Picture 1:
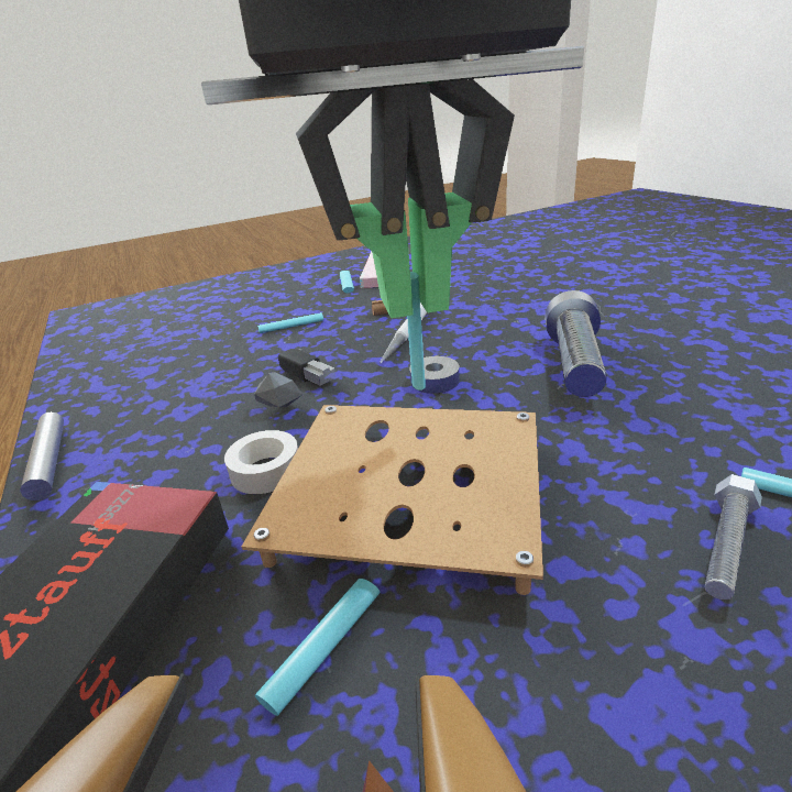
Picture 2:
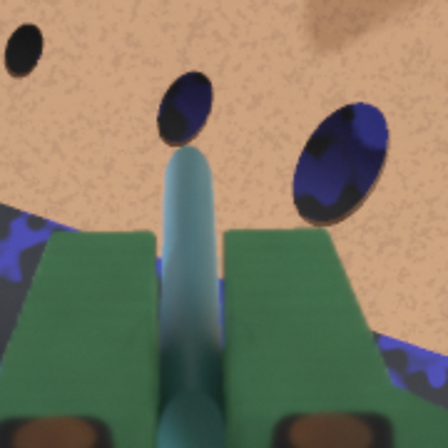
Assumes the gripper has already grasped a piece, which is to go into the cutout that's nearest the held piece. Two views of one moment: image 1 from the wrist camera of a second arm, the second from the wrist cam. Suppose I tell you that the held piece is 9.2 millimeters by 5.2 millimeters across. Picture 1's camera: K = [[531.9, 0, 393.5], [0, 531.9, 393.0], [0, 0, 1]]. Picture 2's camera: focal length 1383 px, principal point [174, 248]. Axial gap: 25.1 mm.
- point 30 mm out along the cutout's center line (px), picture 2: [186, 214]
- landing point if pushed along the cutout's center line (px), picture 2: [187, 102]
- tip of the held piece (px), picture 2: [188, 186]
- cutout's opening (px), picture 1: [422, 432]
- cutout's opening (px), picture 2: [185, 109]
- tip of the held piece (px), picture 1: [418, 384]

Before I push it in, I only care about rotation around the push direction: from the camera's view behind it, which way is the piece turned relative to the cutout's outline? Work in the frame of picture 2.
Counterclockwise

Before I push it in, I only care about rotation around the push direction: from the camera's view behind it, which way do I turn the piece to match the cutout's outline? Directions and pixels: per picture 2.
Clockwise
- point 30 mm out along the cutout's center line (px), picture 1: [418, 373]
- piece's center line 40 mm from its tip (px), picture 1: [412, 293]
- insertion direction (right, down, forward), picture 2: [0.00, -0.45, 0.89]
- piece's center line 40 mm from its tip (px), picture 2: [191, 392]
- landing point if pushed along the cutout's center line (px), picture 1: [422, 434]
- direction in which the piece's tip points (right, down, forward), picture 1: [0.08, 0.86, 0.50]

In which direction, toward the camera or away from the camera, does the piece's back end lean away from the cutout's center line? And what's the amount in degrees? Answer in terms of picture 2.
0.0°
